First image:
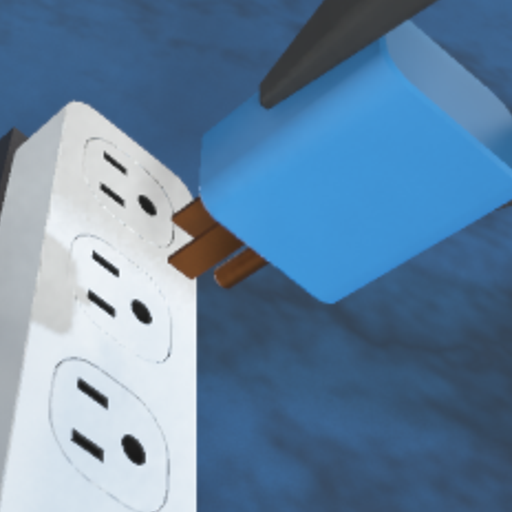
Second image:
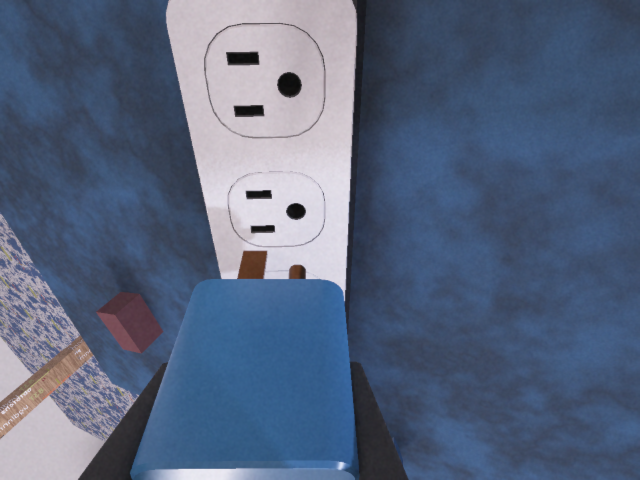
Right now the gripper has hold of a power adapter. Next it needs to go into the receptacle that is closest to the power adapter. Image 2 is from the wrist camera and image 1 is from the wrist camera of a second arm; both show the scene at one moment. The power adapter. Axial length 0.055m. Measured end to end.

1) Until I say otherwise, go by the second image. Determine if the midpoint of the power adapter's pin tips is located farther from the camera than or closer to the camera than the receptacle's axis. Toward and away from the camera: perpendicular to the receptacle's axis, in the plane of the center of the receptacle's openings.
Farther
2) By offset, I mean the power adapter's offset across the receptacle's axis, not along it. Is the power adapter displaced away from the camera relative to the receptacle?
Yes
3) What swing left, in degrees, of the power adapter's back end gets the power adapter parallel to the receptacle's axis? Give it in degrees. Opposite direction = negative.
-1
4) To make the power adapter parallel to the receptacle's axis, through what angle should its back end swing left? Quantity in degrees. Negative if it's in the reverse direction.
-1
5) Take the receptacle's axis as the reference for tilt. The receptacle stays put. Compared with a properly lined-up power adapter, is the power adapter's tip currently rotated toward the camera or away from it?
The tip is rotated 2° toward the camera.
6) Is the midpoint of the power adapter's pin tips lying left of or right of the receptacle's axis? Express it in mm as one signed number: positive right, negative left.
1
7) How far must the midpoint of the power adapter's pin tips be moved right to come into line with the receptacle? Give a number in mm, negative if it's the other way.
-1
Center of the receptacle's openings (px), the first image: (121, 296)
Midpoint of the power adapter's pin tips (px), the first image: (199, 263)
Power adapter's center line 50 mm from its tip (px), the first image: (426, 108)
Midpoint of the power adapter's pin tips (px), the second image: (276, 269)
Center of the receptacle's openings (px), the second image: (277, 212)
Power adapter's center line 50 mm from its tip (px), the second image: (254, 465)
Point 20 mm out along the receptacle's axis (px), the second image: (273, 251)
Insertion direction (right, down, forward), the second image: [-0.04, -0.59, 0.81]
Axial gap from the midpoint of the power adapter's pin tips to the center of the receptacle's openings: 21 mm
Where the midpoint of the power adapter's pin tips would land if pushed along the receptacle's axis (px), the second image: (279, 226)
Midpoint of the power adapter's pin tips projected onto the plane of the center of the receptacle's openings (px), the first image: (121, 315)
